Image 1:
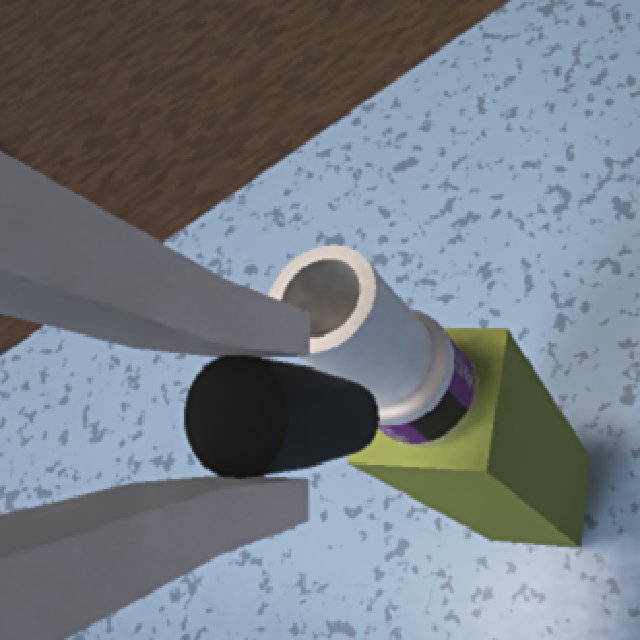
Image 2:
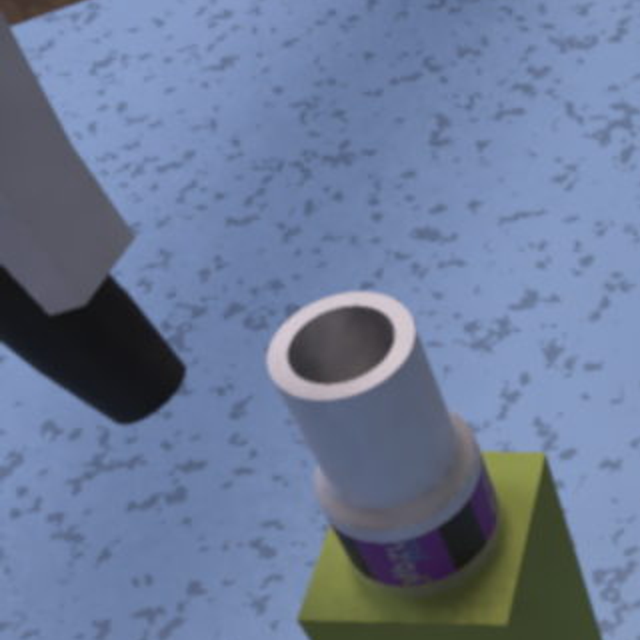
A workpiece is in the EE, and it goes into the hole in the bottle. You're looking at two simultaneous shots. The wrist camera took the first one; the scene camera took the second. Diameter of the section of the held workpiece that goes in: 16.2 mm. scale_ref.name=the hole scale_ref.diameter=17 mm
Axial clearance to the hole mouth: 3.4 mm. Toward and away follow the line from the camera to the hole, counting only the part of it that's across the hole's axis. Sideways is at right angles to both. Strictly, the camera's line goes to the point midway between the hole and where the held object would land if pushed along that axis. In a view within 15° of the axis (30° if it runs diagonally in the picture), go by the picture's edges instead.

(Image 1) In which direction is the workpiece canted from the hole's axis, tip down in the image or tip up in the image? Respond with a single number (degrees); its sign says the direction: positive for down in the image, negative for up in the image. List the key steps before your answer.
Tip at (346, 417)
20 mm back along its center line: (271, 417)
If it were straight, that would be at (280, 374)
The difference has a component of 38.7 px down in the image
At about 6.87 px/mm, that's 38.7 / 6.87 = 5.6 mm
Its rear end leans asin(5.6 / 20) = 16° that way, so its tip points up in the image
Answer: -16
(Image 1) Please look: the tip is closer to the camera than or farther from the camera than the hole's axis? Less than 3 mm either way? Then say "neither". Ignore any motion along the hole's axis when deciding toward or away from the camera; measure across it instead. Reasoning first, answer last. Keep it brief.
Image 1: tip at (346, 417), hole at (319, 297)
Image 2: tip at (148, 391), hole at (341, 343)
Let g be the gap along the axis, d the offset away from image 1's camera, and s the offset downward in image 1
s ≈ 14.1 mm
In image 1 it looks -16.8 mm out along the axis: 0.67 g + 0.74 d - 0.05 s = -16.8
In image 2 it looks -28.2 mm across the axis (right is positive): 0.91 d - 0.42 s = -28.2
Solving: g = 3.0 mm, d = -24.5 mm
Answer: Closer
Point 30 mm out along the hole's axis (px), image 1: (218, 205)
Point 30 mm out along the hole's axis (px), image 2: (277, 203)
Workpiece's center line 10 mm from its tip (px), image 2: (101, 348)
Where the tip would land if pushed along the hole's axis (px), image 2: (157, 405)
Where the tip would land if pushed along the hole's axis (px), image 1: (355, 423)
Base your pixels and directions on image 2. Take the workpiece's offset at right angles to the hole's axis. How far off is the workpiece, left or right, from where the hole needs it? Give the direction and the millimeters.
27.9 mm left
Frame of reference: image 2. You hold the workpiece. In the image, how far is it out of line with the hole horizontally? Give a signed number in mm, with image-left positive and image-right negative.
+27.9 mm
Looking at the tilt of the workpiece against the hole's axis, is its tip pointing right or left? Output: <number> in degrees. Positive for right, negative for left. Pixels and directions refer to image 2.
14
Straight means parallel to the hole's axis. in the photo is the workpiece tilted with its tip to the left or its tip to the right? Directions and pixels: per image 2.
right
